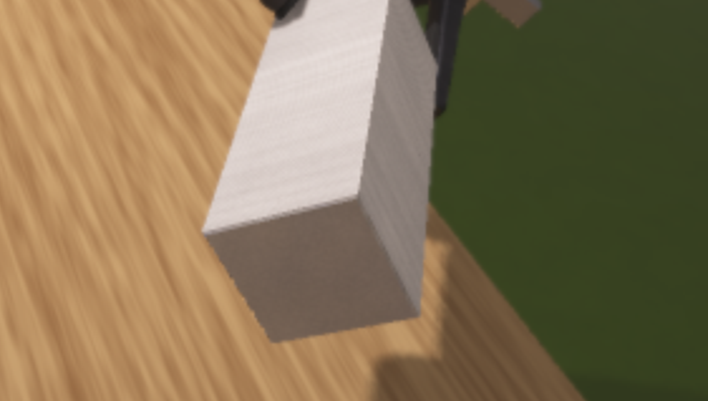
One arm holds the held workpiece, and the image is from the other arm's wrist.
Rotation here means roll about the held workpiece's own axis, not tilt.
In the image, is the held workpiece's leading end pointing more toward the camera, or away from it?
toward
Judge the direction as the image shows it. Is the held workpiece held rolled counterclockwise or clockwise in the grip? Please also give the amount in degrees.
clockwise, 29 degrees
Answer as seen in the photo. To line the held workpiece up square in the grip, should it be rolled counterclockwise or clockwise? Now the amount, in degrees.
counterclockwise, 29 degrees
